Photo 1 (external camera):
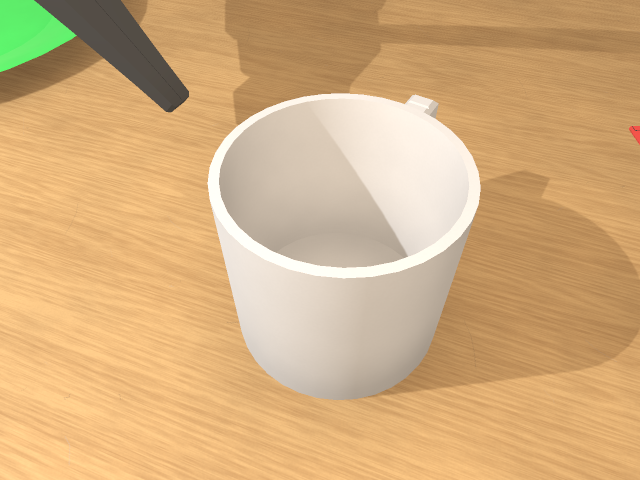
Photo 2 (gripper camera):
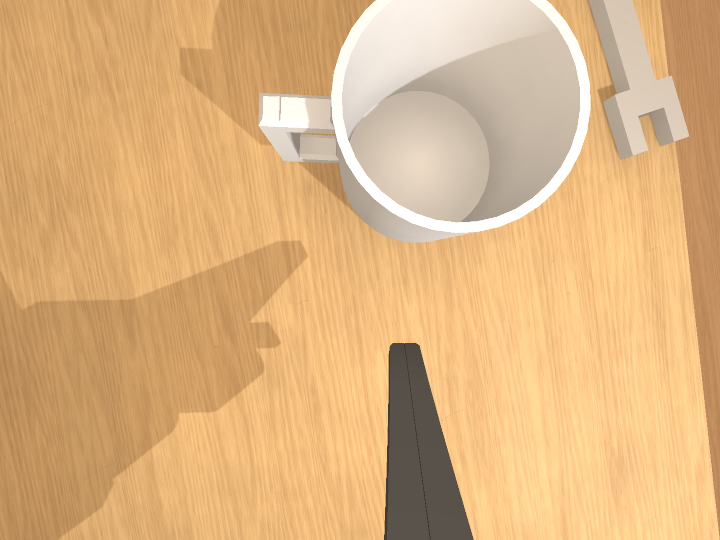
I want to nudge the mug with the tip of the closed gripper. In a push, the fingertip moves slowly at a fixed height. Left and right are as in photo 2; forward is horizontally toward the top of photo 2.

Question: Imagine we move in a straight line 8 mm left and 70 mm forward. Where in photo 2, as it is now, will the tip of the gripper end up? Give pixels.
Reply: [383, 159]

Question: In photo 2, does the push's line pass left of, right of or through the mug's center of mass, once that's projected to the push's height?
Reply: Left of it

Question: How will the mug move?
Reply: It slides, and turns clockwise by about 15° (seen from above).
